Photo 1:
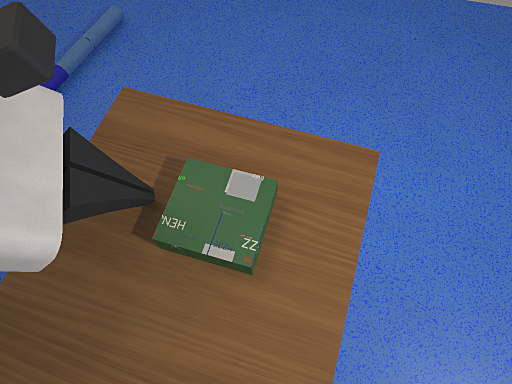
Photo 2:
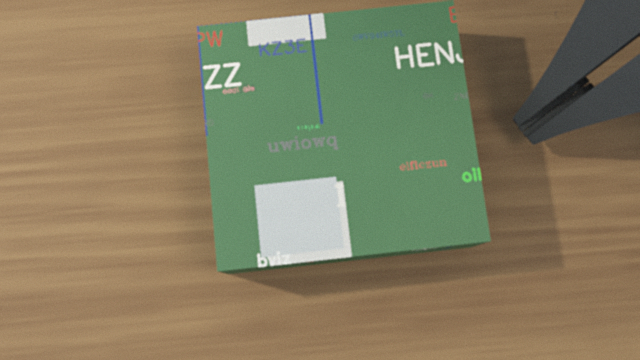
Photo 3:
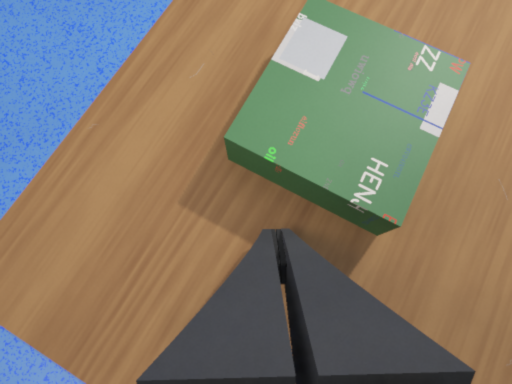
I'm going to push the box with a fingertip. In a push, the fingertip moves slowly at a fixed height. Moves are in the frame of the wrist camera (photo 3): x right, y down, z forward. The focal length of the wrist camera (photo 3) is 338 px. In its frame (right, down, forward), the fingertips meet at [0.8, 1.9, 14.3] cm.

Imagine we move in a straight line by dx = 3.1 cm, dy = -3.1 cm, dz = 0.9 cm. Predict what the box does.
It slides, and turns counterclockwise by about 15° (seen from above).

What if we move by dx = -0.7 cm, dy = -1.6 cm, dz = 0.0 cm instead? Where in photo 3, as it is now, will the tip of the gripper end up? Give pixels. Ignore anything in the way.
[260, 199]

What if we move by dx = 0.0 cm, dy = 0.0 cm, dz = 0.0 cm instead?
[275, 237]

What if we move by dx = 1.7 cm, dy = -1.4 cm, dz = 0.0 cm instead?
[315, 204]
